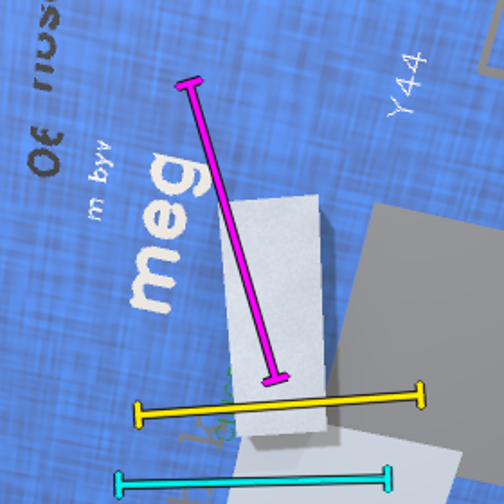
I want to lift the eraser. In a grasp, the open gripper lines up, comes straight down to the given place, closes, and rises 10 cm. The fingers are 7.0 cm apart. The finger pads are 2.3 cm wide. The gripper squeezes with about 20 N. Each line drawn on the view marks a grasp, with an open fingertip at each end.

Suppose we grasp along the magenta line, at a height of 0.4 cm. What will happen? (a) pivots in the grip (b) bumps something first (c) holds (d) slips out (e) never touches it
b
